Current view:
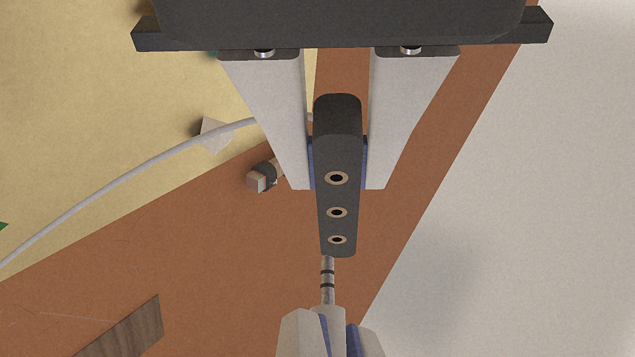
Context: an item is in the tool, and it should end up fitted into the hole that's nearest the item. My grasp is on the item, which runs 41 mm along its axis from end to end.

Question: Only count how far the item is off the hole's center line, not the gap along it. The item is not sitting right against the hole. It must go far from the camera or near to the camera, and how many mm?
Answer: Far from the camera, by 5.1 mm.
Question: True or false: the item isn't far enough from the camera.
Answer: True
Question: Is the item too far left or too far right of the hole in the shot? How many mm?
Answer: Left, 2.5 mm
